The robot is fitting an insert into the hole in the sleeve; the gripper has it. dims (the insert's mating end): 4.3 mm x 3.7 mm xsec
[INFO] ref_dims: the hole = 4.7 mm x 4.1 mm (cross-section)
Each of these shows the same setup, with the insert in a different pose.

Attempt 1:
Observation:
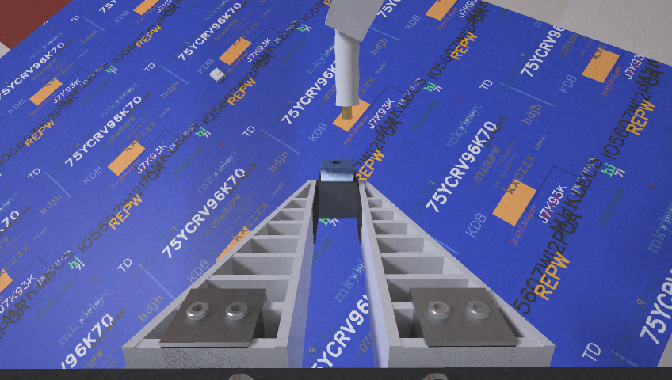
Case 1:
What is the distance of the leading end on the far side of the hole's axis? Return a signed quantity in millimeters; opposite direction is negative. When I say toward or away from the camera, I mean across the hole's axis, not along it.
-1.4
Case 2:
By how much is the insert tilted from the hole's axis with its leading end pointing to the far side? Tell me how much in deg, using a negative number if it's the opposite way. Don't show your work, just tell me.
-1.7
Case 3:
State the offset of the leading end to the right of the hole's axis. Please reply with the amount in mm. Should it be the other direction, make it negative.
4.6
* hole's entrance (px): (337, 162)
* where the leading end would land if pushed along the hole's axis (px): (347, 163)

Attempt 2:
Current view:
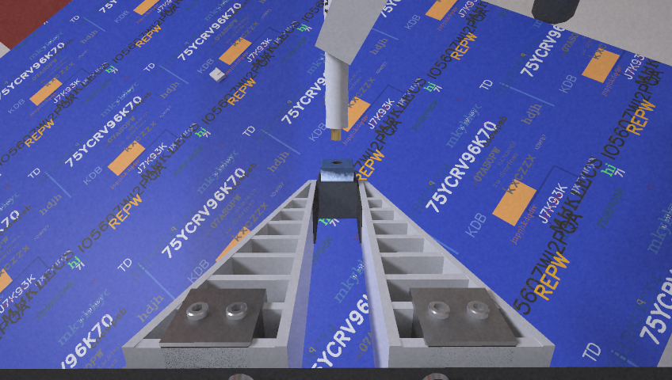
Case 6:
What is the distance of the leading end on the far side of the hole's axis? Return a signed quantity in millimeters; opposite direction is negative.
0.0
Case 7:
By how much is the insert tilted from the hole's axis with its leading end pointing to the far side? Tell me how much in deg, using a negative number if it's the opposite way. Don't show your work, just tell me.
0.0
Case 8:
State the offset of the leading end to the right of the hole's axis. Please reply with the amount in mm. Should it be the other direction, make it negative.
0.0
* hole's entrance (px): (337, 162)
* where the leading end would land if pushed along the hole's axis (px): (337, 162)

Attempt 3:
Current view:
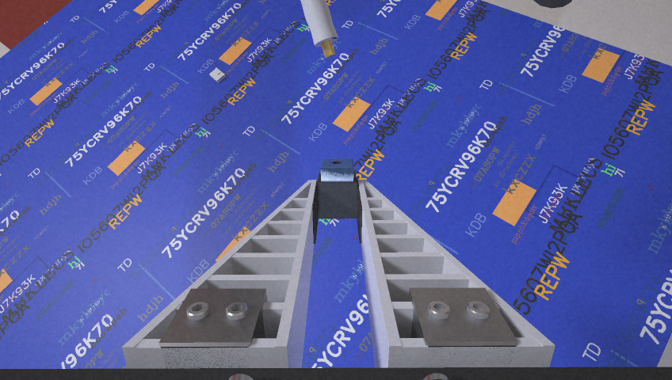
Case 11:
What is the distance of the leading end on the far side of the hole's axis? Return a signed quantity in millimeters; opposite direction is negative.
-2.3
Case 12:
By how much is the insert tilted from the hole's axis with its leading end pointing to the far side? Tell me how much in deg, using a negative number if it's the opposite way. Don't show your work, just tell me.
-10.8
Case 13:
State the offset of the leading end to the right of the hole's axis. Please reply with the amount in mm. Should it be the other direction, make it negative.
-2.2
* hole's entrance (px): (337, 162)
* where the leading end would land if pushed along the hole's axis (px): (332, 164)

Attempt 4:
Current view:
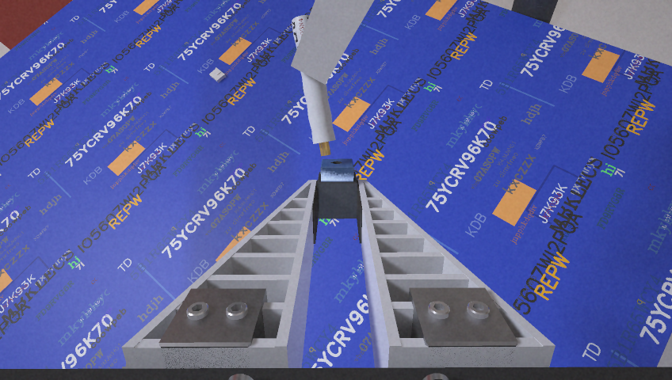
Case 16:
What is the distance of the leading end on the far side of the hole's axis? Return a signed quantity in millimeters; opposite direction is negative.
-4.6
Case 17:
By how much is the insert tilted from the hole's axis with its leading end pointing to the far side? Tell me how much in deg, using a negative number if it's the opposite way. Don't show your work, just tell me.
-12.2
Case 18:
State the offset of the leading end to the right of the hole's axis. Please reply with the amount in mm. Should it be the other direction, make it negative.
-4.5
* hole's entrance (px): (337, 162)
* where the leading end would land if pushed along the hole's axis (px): (327, 165)

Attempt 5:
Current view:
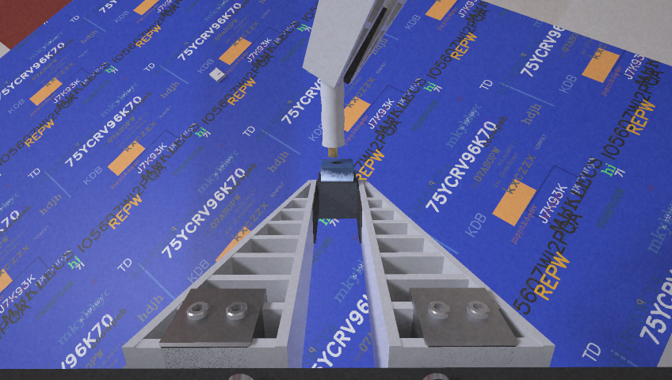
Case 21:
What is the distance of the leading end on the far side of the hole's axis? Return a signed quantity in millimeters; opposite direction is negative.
0.0
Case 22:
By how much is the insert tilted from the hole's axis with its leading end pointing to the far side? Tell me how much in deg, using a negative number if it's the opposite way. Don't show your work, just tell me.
3.9
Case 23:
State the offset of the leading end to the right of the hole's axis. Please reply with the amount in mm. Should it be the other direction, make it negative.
-1.4
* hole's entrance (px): (337, 162)
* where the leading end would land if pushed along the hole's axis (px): (333, 162)

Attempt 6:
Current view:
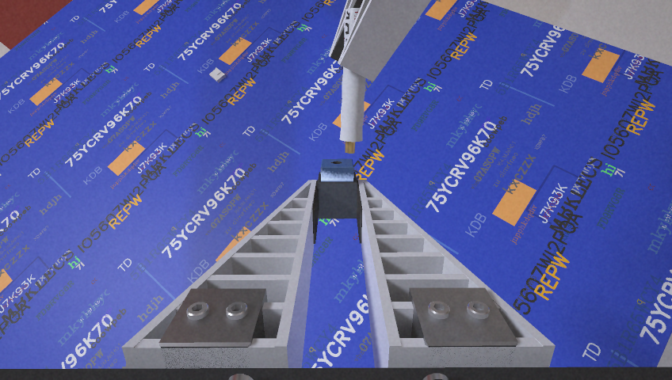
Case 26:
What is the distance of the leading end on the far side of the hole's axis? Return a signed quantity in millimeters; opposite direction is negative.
-2.7
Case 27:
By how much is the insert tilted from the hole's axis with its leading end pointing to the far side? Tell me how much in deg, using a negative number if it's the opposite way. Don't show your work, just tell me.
-2.2
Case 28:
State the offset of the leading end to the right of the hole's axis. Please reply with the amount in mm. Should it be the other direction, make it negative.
5.9
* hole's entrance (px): (337, 162)
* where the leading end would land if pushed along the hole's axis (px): (350, 164)
